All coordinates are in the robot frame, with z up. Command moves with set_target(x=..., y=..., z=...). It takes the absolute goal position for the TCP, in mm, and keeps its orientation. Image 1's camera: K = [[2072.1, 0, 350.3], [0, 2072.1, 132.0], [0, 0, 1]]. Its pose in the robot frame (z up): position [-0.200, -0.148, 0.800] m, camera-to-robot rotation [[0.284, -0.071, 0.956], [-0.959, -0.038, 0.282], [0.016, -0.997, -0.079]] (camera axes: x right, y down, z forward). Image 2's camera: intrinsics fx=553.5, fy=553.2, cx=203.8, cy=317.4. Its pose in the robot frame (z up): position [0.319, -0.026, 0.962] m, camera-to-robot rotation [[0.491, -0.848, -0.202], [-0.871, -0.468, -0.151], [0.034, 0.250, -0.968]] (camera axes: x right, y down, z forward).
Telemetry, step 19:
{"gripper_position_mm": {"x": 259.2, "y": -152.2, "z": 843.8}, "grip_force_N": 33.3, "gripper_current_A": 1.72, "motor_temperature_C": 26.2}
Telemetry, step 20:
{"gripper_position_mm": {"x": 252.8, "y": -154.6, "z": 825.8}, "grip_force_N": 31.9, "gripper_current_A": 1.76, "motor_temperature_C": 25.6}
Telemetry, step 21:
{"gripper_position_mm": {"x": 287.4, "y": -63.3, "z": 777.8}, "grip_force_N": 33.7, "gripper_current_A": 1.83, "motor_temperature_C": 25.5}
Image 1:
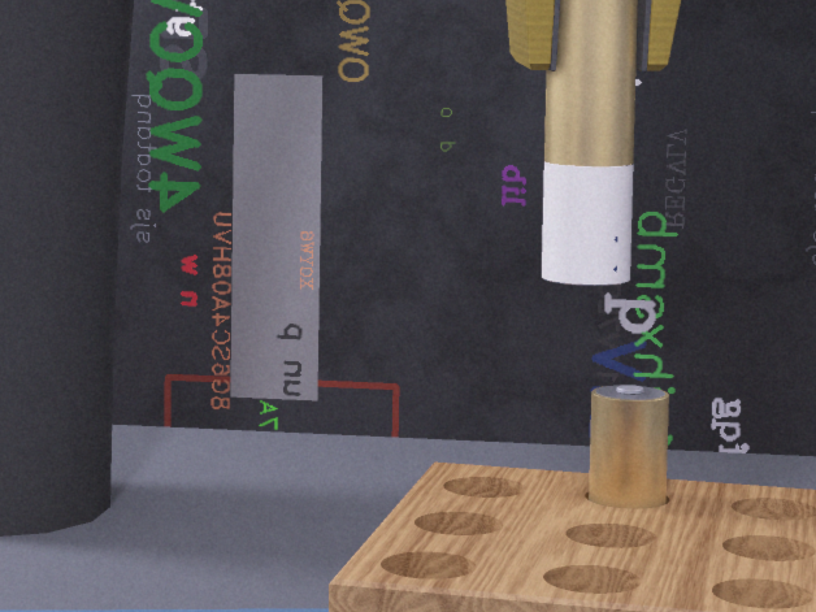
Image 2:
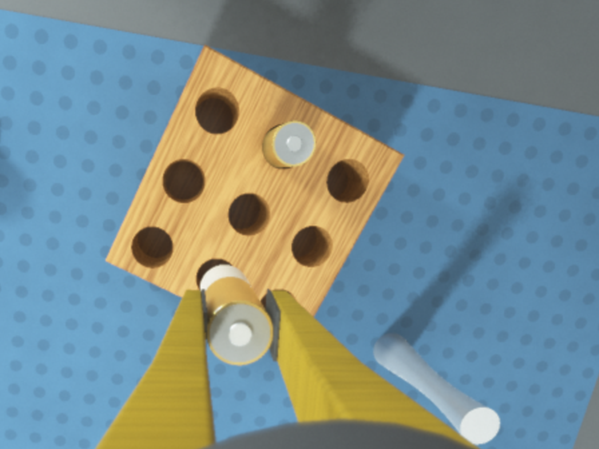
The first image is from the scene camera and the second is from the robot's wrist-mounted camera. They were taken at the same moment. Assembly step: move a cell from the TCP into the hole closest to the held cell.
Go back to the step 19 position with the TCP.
set_target(x=259.2, y=-152.2, z=843.8)
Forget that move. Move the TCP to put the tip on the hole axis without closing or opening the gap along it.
set_target(x=280.2, y=-67.9, z=777.8)
